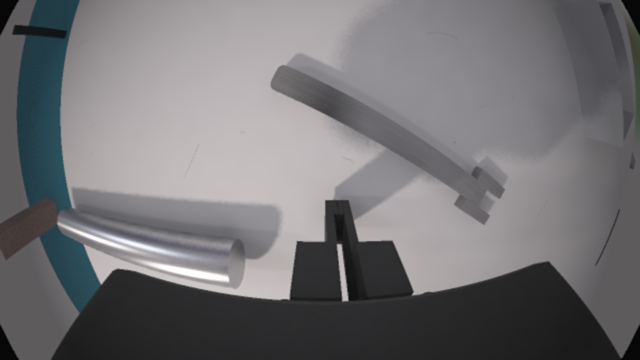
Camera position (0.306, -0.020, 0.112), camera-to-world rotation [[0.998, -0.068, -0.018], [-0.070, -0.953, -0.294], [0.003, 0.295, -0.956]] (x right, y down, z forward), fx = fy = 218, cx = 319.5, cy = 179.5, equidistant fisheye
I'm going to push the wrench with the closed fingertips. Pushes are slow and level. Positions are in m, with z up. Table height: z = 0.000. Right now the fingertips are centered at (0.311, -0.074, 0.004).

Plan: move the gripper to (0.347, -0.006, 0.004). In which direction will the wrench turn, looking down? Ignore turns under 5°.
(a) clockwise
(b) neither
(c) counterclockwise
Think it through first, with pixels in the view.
The push goes from (336, 214) to (399, 84).
In the view, it goes mostly up.
The center of mass is at (422, 155).
The push's line passes left of the center of mass.
Pushing up, left of the center of mass, turns it clockwise.
Answer: a

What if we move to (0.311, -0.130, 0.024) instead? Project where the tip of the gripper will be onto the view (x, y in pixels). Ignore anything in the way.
(341, 309)
